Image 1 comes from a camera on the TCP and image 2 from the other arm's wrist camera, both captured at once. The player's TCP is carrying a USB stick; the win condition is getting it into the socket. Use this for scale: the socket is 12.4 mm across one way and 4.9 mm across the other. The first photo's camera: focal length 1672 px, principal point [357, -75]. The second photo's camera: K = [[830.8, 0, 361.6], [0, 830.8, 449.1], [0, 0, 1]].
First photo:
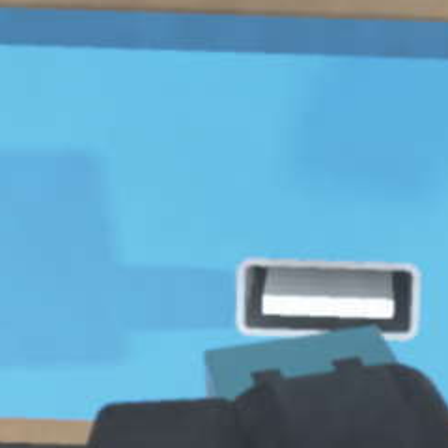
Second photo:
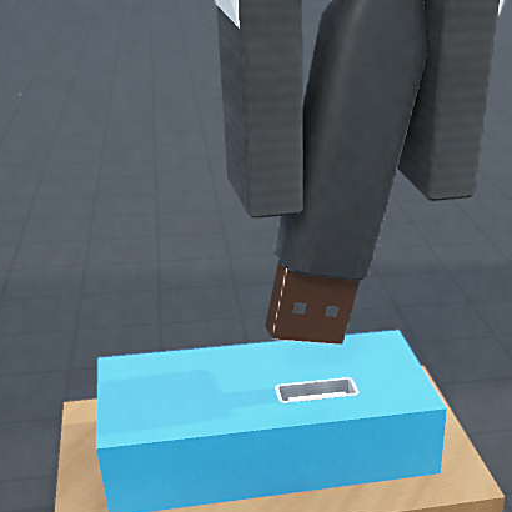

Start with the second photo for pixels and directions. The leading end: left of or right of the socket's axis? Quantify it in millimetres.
2 mm left

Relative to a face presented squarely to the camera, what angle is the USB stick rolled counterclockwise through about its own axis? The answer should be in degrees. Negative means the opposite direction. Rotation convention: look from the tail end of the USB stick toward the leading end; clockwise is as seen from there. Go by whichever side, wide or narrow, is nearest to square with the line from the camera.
+21

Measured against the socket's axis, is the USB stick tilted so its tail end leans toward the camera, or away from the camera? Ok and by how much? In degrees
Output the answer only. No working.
3° away

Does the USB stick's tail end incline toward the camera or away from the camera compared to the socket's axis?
away

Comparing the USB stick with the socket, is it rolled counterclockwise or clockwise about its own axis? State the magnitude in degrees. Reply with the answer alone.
5° counterclockwise

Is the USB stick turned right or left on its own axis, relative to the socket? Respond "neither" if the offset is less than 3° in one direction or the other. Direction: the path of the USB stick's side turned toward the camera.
right

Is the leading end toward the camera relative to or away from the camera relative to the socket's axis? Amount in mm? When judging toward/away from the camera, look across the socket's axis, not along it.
1 mm toward

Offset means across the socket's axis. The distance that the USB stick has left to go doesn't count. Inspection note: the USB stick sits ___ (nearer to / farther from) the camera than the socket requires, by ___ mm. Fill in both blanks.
Nearer to, 1 mm

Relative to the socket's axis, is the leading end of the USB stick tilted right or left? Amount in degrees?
13° left
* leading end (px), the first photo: [292, 367]
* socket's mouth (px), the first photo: [328, 299]
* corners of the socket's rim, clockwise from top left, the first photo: [244, 264], [413, 270], [410, 333], [243, 328]
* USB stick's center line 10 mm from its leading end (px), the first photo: [323, 432]
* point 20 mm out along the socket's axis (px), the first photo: [321, 418]
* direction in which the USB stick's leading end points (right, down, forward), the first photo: [-0.23, -0.15, 0.96]
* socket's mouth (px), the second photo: [316, 390]
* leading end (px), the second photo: [304, 336]
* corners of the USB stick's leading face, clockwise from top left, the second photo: [264, 326], [335, 332], [343, 345], [271, 340]
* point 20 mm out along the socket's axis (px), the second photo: [315, 277]
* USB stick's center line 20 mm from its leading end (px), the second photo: [332, 214]
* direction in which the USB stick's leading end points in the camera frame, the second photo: [-0.25, 0.82, 0.51]
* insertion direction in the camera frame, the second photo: [-0.02, 0.82, 0.57]
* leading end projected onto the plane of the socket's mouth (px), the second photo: [305, 393]
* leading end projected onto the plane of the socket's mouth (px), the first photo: [298, 308]

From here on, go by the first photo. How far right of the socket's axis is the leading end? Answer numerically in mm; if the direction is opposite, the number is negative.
-2

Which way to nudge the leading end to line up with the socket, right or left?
right
